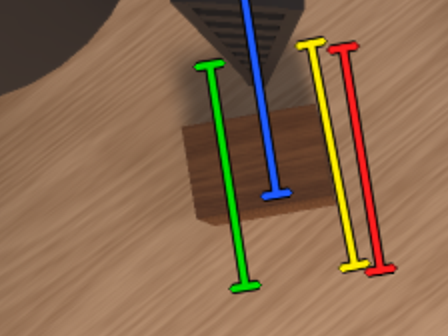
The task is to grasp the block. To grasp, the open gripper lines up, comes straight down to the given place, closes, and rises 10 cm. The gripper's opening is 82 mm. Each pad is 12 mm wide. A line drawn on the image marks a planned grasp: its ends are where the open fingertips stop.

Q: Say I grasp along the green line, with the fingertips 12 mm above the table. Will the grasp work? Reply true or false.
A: true
